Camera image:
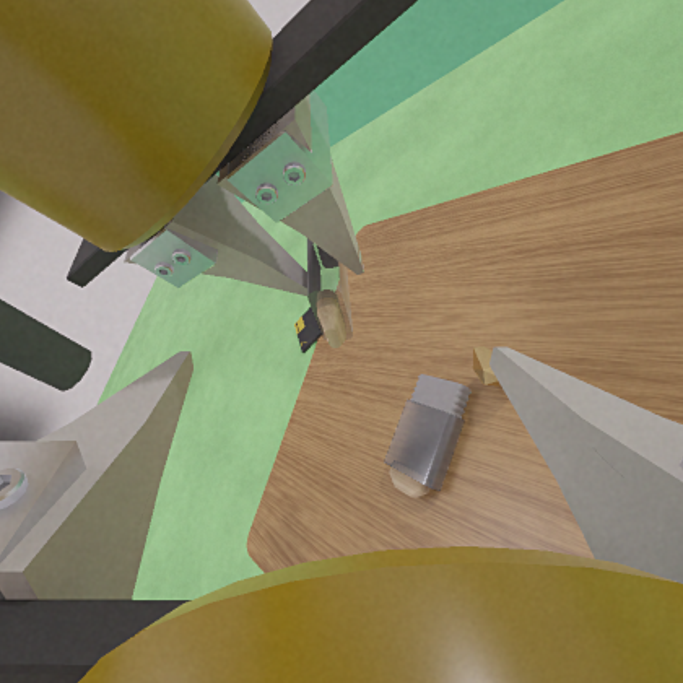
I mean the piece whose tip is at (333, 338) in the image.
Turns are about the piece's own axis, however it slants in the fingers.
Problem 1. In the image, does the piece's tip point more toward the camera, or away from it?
Toward

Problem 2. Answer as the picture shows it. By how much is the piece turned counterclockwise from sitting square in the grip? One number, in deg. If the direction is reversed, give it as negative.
-25
